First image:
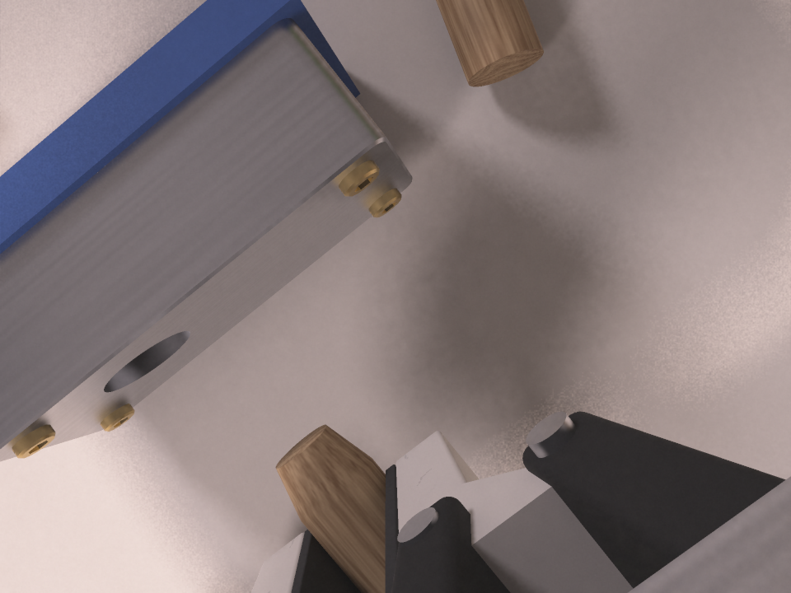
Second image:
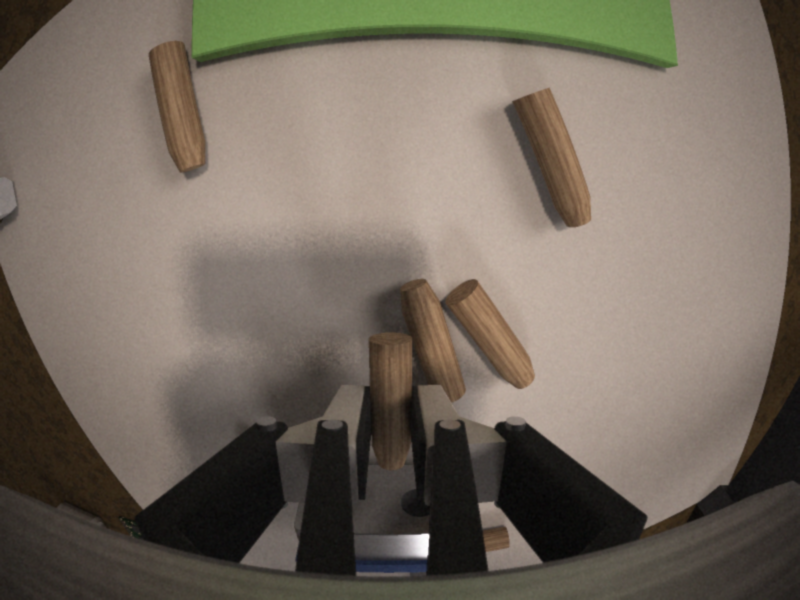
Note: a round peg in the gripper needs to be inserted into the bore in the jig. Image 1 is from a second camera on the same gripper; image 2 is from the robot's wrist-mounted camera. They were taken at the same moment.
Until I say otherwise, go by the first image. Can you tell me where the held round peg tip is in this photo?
(301, 446)
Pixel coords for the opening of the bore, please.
(148, 361)
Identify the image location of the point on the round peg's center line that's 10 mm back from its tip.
(349, 504)
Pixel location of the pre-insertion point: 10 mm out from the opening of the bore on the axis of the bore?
(192, 421)
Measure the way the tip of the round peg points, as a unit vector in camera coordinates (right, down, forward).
[-0.63, -0.78, -0.08]
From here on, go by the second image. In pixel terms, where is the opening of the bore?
(419, 502)
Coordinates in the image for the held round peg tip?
(391, 462)
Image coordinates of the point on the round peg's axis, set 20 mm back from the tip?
(390, 408)
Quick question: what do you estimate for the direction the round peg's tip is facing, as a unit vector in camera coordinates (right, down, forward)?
[0.01, 0.98, 0.19]
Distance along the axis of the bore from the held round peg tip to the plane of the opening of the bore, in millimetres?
21.5 mm
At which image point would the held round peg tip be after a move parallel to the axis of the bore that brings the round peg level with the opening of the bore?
(391, 503)
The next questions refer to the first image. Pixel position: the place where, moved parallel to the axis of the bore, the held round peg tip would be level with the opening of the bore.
(204, 316)
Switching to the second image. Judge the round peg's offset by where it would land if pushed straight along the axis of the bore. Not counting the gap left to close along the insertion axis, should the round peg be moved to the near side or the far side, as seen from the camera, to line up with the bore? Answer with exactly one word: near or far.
far
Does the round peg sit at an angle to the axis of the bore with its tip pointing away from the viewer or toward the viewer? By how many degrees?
Toward, 10°
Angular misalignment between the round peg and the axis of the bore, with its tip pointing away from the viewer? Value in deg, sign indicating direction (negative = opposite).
-10
